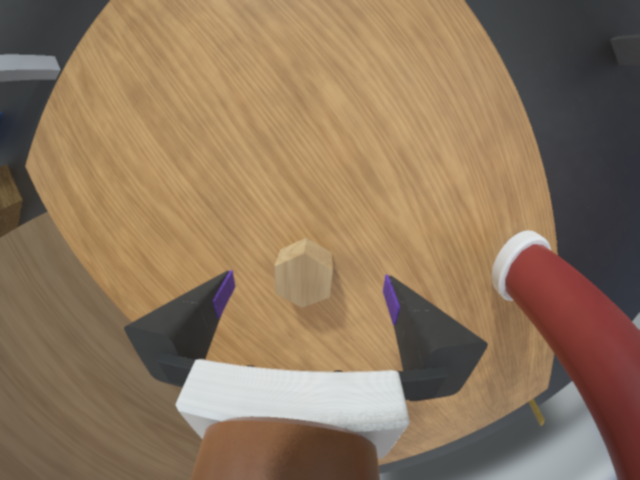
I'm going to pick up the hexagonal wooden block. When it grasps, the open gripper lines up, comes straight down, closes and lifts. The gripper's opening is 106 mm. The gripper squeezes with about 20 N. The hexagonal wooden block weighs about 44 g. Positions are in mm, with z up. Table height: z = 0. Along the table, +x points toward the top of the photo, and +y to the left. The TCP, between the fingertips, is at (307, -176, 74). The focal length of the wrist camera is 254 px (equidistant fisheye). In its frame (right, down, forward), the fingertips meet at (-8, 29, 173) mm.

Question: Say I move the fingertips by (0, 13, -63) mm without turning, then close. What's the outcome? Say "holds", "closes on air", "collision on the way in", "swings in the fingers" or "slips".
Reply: slips
